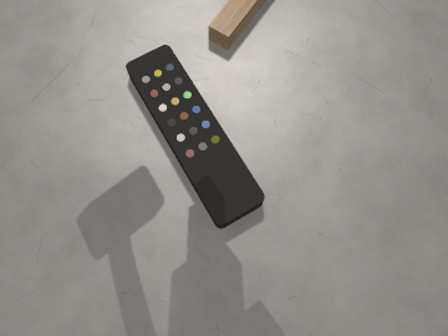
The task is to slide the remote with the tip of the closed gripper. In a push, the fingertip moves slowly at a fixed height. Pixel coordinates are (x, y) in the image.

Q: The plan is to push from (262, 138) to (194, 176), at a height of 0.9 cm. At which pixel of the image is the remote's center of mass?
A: (191, 131)

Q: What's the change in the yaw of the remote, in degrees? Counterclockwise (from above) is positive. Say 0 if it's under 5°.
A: -30
